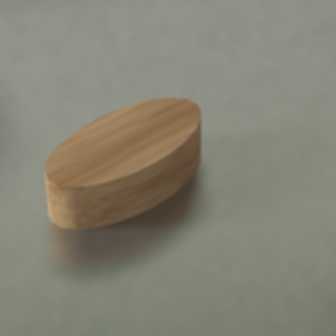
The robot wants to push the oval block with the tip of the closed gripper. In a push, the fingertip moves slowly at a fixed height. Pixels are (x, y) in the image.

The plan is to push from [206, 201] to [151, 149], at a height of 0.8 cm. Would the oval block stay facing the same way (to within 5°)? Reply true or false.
false
